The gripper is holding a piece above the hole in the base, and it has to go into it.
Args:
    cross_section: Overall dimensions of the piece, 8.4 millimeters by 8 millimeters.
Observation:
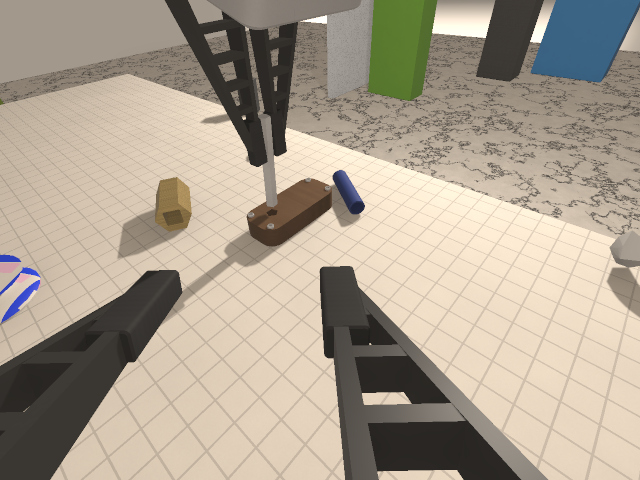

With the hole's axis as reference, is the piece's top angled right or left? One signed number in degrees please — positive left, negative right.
-2.4
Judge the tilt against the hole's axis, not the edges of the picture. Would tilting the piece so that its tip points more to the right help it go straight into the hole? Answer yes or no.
yes
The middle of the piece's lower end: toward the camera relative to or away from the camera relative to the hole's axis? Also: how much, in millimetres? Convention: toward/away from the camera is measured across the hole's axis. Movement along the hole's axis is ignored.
1.5 mm away
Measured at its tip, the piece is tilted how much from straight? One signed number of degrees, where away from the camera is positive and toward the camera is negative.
+1.8°
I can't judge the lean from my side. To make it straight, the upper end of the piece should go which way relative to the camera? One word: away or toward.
away
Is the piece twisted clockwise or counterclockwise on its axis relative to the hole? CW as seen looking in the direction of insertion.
clockwise
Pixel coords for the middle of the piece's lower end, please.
(271,204)
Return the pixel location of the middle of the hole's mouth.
(271,212)
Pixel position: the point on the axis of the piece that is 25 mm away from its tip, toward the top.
(269,175)
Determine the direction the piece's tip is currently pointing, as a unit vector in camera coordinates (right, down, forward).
[0.00, 0.75, 0.66]
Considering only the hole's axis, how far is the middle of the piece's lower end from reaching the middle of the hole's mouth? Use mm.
6.5 mm
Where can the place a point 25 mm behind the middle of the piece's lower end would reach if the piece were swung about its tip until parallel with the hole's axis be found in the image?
(267,175)
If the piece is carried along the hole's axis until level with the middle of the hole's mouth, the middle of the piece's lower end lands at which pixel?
(272,211)
